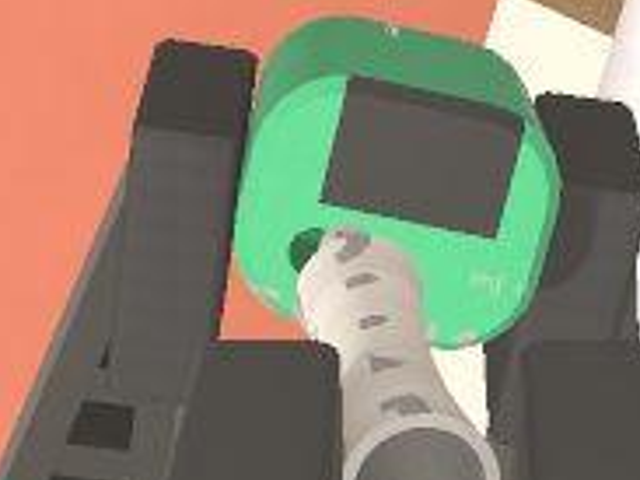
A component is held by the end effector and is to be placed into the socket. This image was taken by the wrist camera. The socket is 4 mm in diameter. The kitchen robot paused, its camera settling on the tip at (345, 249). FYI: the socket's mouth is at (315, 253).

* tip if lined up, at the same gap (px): (315, 346)
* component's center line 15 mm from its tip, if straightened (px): (350, 352)
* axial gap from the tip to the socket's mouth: 16 mm
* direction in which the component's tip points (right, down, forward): [-0.16, -0.22, 0.96]
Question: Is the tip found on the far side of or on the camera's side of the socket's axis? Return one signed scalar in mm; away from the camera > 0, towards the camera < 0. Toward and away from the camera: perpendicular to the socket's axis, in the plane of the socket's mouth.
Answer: -7
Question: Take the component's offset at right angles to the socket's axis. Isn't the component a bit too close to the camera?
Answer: Yes
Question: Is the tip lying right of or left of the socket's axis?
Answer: right
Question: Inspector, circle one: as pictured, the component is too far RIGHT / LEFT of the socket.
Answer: Right
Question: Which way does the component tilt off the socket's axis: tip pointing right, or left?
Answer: left
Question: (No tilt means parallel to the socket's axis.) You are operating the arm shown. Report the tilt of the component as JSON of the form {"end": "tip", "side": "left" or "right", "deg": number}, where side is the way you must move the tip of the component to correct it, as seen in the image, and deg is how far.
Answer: {"end": "tip", "side": "right", "deg": 6}
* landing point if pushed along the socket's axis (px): (341, 166)
